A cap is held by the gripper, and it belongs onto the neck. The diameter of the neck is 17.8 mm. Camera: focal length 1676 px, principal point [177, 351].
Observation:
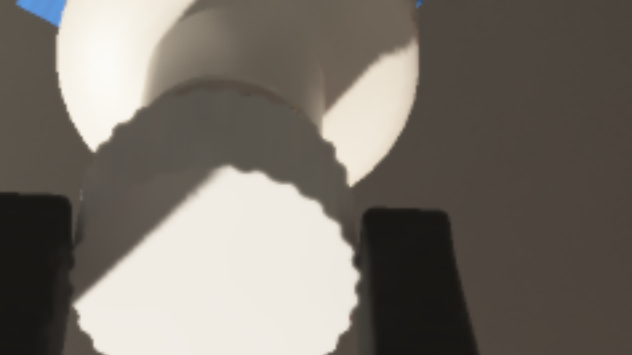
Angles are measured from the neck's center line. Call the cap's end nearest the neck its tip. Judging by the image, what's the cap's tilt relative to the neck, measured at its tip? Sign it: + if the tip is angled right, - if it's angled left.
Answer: -2°
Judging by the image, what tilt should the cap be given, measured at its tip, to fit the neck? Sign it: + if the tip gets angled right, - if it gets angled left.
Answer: 2°
